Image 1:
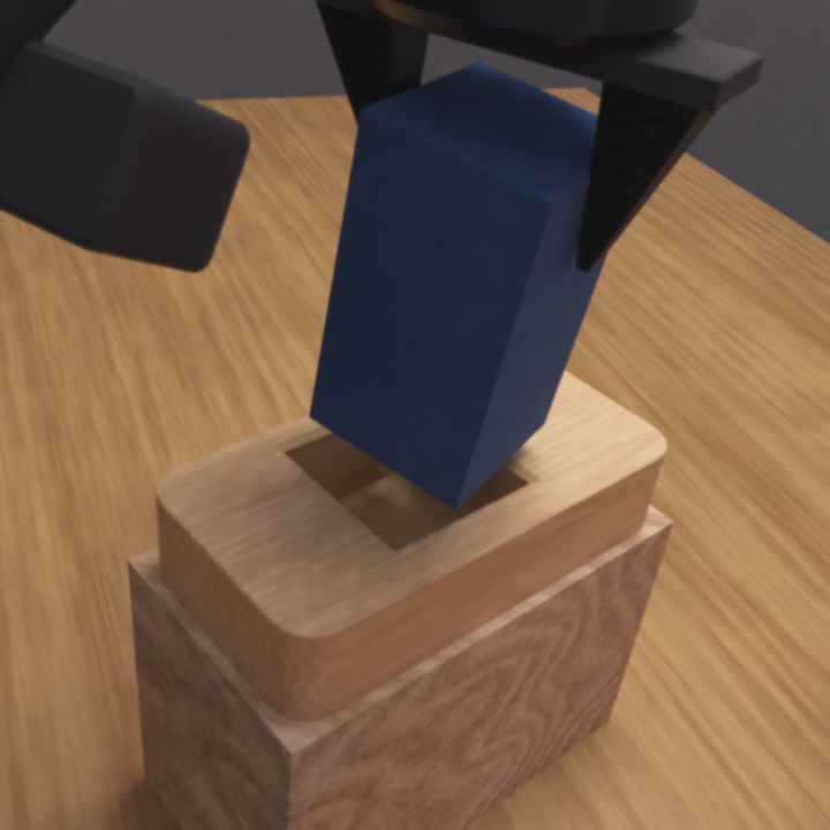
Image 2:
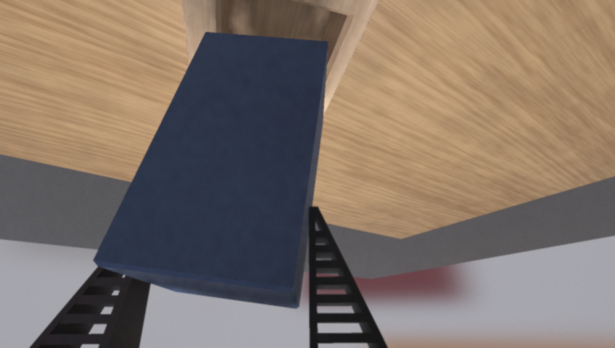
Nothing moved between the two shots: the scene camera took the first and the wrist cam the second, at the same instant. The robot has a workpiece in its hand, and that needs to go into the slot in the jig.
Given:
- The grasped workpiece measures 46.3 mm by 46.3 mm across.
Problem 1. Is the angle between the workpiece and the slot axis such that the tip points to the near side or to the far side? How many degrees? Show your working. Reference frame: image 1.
Tip at [429, 423]
50 mm back along its center line: [472, 266]
If it were straight, that would be at [452, 254]
The difference has a component of 7.9 px to the near side
At about 1.86 px/mm, that's 7.9 / 1.86 = 4.2 mm
Its tail end leans asin(4.2 / 50) = 5° that way, so its tip points to the far side
So: far side, 5 degrees
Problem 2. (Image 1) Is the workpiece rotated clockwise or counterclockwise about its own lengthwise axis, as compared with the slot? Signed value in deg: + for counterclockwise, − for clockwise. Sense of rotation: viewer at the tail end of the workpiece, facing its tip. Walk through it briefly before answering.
Across its tip, its midline runs from [364, 383] to [498, 465]
Matched to the slot, that would run from [378, 376] to [484, 475]
So it's rolled about 15° counterclockwise
So: +15
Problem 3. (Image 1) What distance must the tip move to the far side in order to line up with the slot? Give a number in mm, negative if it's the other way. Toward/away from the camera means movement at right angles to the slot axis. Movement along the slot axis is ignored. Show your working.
Image 1: tip at [429, 423], slot at [407, 462]
Image 2: tip at [273, 83], slot at [276, 55]
Let g be the gap along the axis, d the offset away from image 1's camera, and s the offset to the right in image 1
s ≈ 4.7 mm
In image 1 it looks 11.0 mm out along the axis: 0.79 g + 0.61 d - 0.01 s = 11.0
In image 2 it looks -0.6 mm across the axis (right is positive): 0.62 d - 0.78 s = -0.6
Solving: g = 10.2 mm, d = 4.9 mm
So: -4.9
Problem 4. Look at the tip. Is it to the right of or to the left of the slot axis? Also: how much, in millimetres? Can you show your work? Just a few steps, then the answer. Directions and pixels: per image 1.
Tip at [429, 423], slot at [407, 462]
Gap along the axis ≈ 10.1 mm
Pushed straight in, it lands at [425, 453]
Its miss has a component of 17.3 px right
Scale that way ≈ 3.69 px/mm
Offset = 17.3 / 3.69 = 4.7 mm
So: right, 4.7 mm
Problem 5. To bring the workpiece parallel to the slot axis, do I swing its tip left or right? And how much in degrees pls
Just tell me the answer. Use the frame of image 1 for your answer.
right, 6 degrees
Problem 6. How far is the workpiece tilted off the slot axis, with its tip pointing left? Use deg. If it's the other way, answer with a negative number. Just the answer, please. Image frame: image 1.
+6
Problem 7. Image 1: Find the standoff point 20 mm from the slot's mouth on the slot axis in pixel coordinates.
[414, 400]
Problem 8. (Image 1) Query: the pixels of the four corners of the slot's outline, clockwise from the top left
[283, 446], [416, 393], [530, 477], [395, 545]
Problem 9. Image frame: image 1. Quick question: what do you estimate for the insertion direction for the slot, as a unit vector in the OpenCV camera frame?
[-0.10, 0.82, 0.57]
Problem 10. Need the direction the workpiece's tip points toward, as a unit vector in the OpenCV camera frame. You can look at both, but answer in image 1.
[-0.19, 0.75, 0.64]
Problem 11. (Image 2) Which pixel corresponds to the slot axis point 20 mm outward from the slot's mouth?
[274, 88]
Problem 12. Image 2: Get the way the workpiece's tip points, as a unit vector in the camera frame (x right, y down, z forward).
[0.13, -0.86, 0.49]
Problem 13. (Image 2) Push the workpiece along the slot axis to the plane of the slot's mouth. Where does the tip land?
[274, 67]
